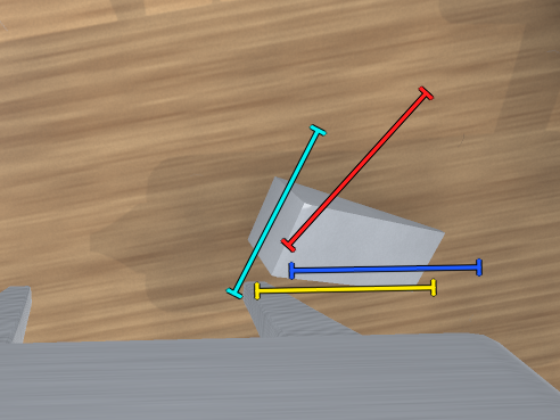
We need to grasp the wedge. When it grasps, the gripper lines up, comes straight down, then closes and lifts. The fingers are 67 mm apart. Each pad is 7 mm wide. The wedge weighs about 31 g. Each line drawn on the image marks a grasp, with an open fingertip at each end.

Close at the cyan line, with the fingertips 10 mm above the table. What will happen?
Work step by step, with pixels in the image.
Open fingertips: (234, 293) and (318, 130)
Way in: clear.
The fingers overlap it by 23 mm from their tips.
Width at the pads: 26 mm
Once gripped, the pads press on it head-on.
Weight: about 31 g
Center of mass: (333, 238), 25 mm horizontally from the middle of where it's gripped
The pads can hold that.
Answer: It's held firmly, and lifts cleanly.
